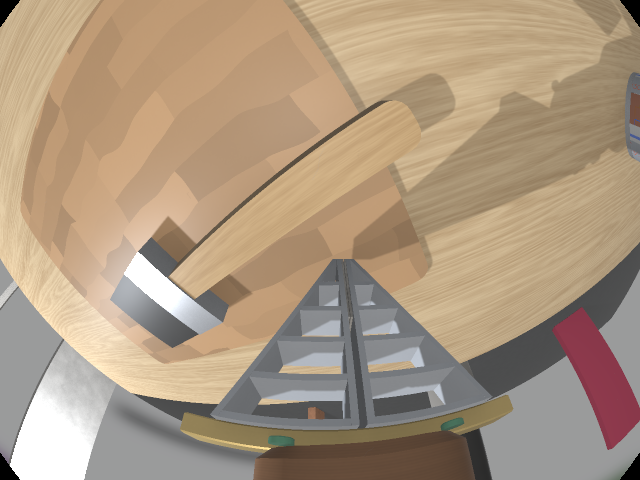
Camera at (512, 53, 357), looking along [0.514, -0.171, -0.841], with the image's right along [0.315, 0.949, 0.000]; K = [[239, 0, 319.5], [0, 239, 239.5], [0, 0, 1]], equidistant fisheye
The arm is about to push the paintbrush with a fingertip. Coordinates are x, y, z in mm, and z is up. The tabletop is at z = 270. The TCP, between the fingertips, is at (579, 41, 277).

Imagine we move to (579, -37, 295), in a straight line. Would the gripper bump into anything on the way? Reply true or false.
false

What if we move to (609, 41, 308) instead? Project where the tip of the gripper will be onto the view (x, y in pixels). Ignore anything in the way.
(364, 363)

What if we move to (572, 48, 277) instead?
(354, 253)
